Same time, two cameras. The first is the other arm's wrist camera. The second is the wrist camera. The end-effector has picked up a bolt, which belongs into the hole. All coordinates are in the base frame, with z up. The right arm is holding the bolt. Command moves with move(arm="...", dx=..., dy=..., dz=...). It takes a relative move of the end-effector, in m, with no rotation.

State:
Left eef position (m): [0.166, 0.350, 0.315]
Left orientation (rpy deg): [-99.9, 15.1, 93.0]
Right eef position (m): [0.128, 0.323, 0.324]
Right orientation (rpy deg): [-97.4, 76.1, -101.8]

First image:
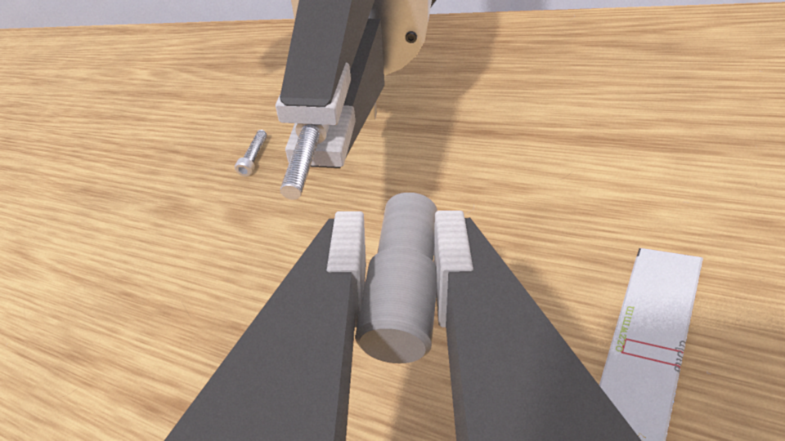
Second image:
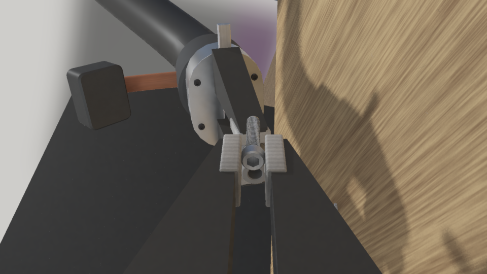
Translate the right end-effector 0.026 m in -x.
move(arm="right", dx=-0.026, dy=0.000, dz=0.000)
